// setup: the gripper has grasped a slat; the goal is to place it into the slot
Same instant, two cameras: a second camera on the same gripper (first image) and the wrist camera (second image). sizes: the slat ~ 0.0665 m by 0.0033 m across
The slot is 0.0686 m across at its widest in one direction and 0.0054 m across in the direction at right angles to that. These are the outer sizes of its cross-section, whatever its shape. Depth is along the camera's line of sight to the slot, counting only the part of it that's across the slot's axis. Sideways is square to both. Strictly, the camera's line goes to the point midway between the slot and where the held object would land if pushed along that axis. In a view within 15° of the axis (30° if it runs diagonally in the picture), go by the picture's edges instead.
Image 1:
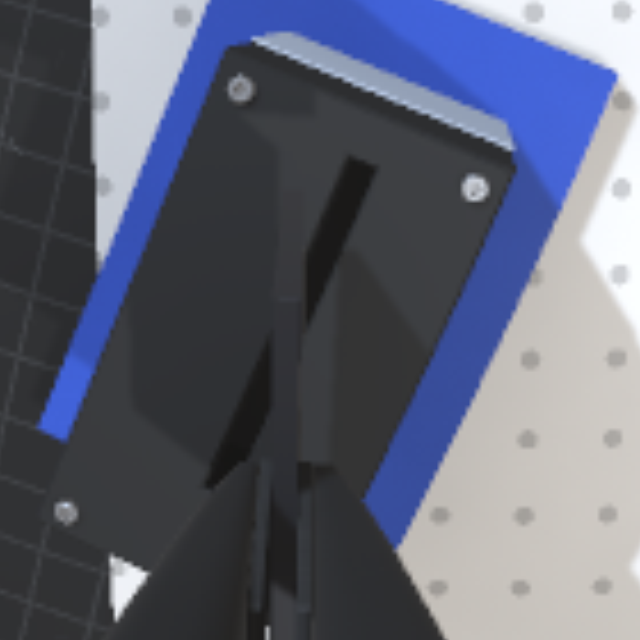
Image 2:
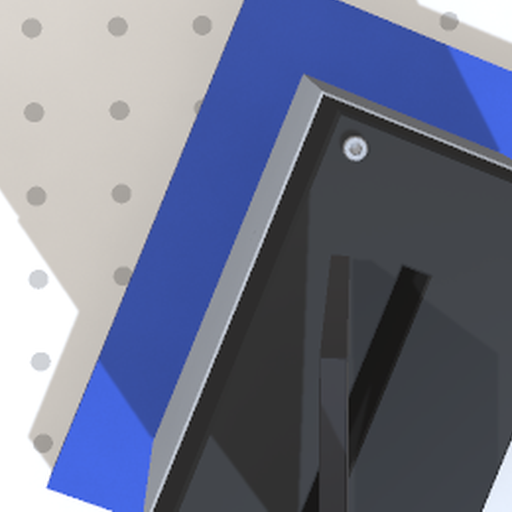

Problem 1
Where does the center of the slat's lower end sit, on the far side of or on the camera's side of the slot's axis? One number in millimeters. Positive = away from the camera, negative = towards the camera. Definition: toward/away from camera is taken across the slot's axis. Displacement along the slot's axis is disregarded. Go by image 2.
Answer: -5
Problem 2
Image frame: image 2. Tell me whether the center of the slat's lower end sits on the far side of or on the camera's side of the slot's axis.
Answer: Camera's side
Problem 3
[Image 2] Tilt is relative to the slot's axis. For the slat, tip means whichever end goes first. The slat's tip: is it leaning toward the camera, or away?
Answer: away
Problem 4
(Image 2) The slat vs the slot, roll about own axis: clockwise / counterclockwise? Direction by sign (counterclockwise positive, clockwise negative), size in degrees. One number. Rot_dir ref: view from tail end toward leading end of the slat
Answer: 22
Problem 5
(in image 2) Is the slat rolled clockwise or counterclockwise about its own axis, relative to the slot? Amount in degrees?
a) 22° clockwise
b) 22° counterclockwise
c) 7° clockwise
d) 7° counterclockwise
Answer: b
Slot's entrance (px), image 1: [286, 336]
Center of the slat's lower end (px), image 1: [292, 380]
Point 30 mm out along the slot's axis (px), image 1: [258, 389]
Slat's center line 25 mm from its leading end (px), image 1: [289, 438]
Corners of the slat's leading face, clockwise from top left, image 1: [284, 189], [304, 189], [300, 550], [281, 550]
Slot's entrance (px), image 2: [346, 441]
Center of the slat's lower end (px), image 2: [339, 444]
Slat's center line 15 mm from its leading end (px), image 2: [337, 478]
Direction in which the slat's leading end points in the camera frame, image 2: [0.03, -0.01, 1.00]
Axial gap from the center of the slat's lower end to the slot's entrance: 11 mm
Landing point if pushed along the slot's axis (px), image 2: [332, 418]
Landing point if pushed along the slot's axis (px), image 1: [301, 360]
